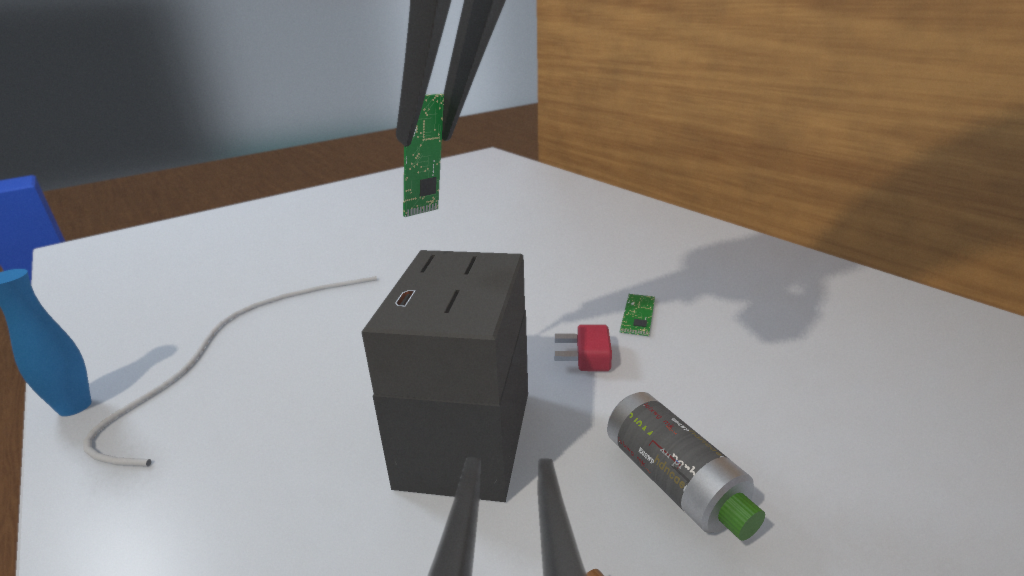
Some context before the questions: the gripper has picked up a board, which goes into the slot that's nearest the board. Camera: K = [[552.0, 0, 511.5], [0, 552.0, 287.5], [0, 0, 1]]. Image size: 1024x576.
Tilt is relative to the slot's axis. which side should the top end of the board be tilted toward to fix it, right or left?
left
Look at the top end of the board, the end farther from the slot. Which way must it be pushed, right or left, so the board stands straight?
Left
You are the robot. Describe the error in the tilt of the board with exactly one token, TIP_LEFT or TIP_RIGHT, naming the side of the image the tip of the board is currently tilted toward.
TIP_LEFT
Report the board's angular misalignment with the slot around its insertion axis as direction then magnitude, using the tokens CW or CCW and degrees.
CW 35
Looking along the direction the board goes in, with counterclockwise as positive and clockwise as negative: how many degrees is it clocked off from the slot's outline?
-35°
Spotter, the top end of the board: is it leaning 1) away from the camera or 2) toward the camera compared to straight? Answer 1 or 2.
2
